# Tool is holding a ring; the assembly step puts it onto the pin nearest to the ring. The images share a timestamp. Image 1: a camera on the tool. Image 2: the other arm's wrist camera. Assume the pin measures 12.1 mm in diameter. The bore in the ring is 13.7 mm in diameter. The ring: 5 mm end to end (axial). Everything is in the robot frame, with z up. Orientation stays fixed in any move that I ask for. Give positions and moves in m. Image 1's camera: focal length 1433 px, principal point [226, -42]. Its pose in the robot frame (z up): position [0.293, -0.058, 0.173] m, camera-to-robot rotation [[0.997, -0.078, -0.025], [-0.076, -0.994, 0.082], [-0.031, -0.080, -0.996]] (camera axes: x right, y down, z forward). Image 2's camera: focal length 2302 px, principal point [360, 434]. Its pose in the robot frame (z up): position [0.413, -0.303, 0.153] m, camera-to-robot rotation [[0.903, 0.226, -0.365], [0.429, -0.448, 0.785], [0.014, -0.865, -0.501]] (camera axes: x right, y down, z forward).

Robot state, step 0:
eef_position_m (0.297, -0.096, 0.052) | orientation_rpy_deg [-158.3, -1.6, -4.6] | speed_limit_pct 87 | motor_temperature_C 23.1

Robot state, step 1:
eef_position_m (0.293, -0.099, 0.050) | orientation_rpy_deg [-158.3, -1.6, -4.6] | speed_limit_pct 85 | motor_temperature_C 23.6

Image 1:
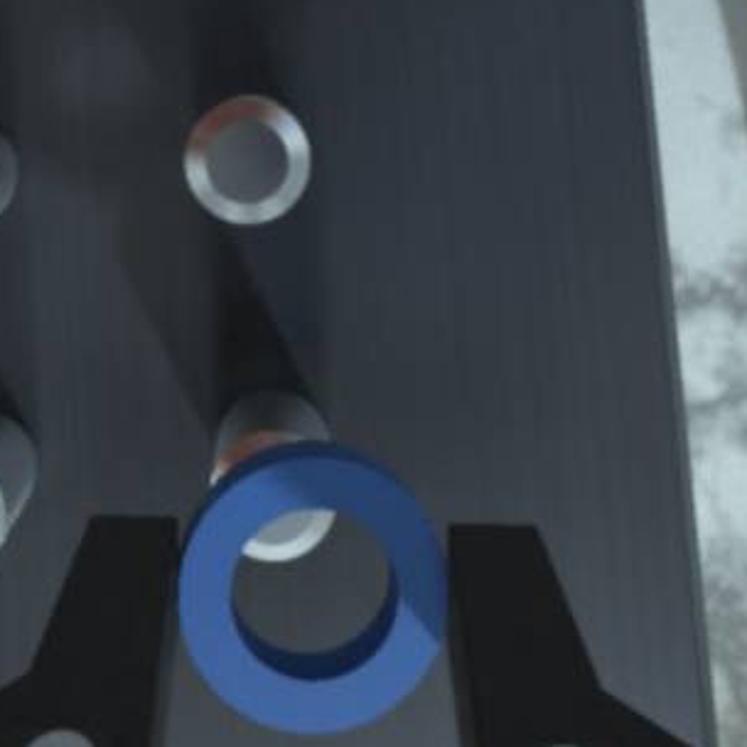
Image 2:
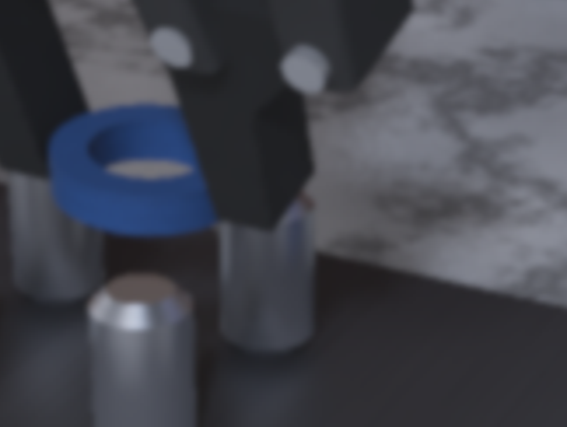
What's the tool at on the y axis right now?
-0.099

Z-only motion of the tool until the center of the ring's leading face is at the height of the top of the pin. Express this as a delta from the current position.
(0.000, 0.000, -0.014)

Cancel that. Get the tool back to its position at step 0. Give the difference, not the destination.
(0.004, 0.003, 0.002)

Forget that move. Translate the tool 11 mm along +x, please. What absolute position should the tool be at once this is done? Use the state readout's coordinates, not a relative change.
(0.304, -0.099, 0.050)
